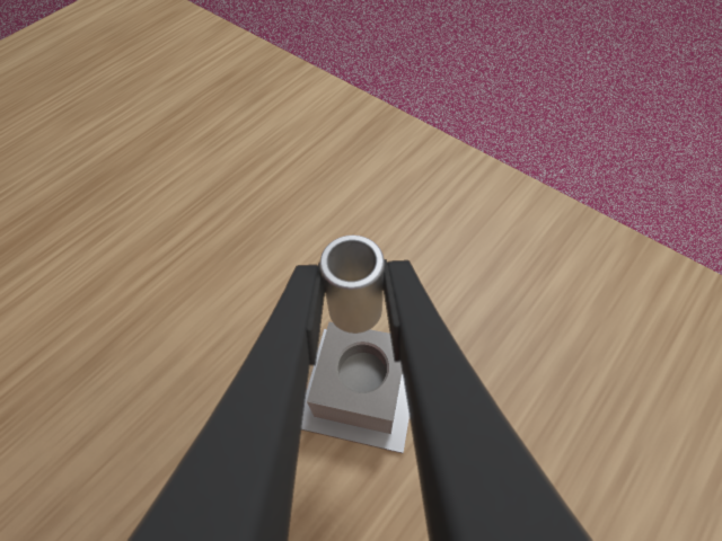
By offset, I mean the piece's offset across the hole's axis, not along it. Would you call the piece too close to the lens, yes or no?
Yes

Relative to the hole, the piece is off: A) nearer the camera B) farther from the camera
A

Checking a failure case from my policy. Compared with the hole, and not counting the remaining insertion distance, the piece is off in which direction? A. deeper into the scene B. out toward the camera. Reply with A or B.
B

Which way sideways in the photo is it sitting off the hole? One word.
left

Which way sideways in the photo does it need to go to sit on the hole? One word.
right

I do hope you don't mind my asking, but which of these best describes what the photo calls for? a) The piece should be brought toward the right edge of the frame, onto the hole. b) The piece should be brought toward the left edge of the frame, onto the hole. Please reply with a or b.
a
